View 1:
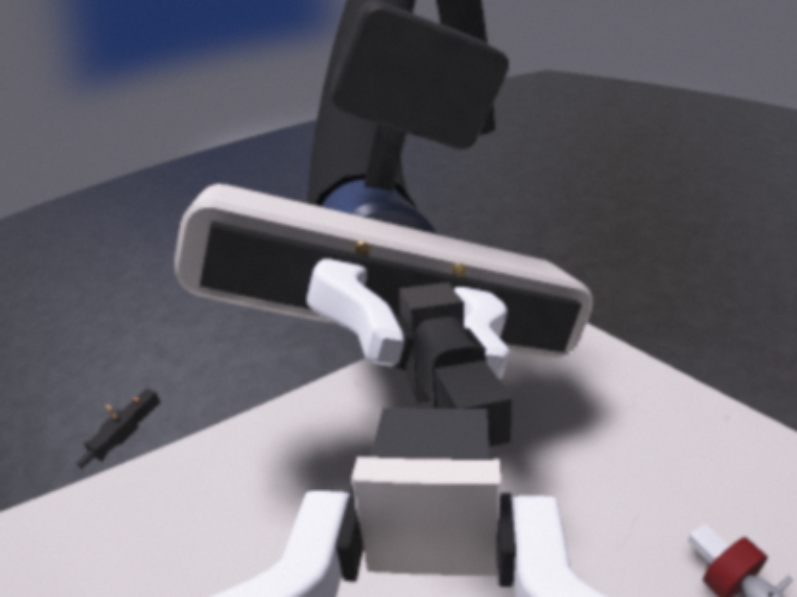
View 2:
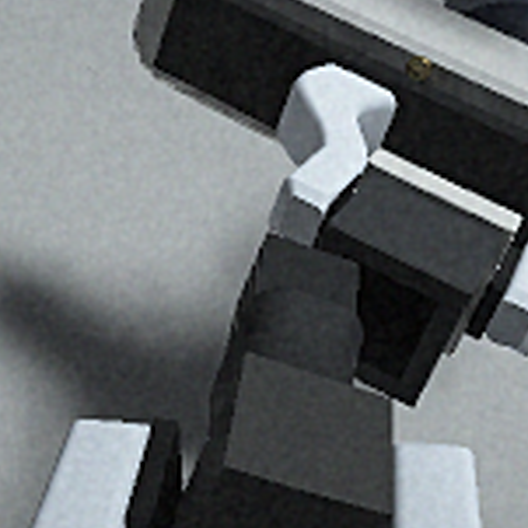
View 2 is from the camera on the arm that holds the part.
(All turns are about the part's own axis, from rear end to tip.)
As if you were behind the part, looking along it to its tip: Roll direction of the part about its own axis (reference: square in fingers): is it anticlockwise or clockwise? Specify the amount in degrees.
clockwise, 19.1°
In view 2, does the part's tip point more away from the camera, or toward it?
away
